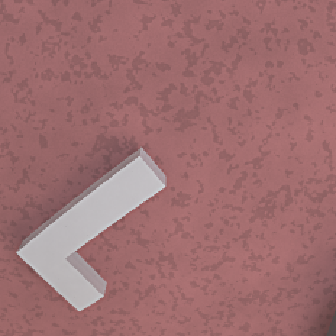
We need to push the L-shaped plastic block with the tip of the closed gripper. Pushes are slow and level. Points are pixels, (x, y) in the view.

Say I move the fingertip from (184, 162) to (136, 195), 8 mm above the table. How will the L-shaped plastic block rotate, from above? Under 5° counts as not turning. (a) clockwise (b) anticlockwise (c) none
c

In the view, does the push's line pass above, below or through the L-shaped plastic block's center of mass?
Through it

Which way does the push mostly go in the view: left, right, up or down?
left
